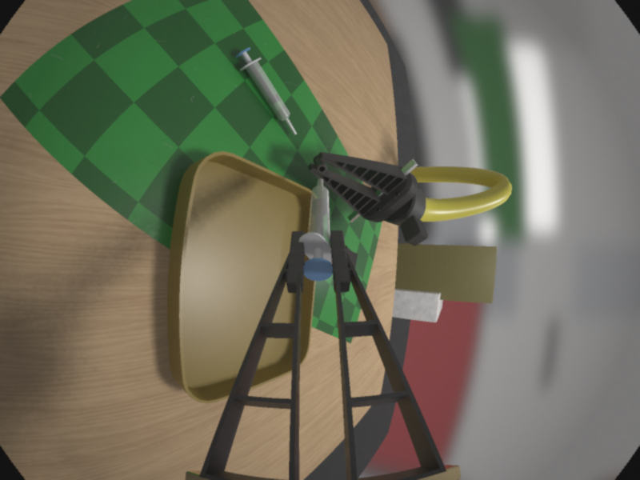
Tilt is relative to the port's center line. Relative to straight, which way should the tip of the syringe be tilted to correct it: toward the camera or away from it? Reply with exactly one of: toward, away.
toward

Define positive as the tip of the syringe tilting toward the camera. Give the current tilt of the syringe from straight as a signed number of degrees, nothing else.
-2.5

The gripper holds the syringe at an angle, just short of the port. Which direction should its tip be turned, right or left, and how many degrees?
Left, 7.0 degrees

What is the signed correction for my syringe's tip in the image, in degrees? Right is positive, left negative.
-7.0°

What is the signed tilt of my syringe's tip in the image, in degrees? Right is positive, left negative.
7.0°

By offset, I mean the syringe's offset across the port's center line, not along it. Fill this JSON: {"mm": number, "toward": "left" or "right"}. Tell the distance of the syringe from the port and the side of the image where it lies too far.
{"mm": 4, "toward": "left"}

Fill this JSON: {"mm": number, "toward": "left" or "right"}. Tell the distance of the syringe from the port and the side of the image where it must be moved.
{"mm": 4, "toward": "right"}

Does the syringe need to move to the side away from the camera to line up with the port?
No

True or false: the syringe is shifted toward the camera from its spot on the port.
False

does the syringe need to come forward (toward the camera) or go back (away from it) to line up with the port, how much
forward, 5 mm
